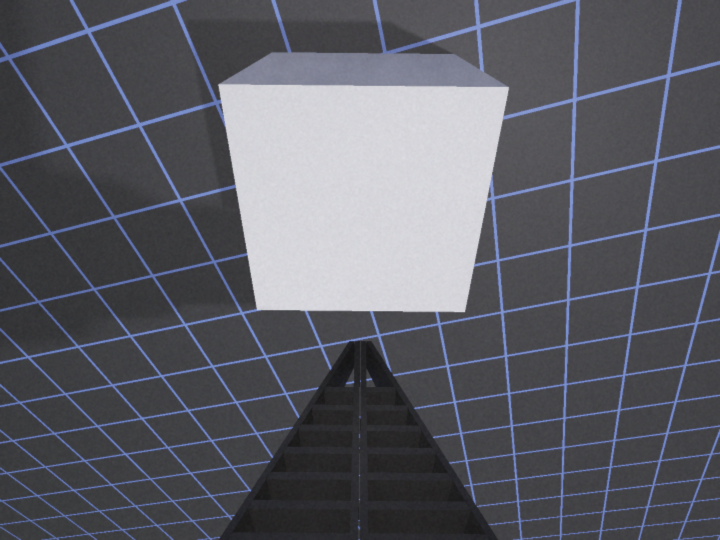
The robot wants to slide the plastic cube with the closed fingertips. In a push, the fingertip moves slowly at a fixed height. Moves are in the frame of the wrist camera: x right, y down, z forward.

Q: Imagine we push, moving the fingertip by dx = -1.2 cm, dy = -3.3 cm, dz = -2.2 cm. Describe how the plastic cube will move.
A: It slides, and turns clockwise by about 15° (seen from above).

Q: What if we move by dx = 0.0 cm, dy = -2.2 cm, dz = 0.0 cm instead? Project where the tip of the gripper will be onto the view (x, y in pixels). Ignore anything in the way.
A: [360, 278]

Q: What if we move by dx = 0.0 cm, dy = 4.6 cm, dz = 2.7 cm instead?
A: [360, 464]

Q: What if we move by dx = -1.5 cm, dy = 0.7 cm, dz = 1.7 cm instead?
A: [316, 366]
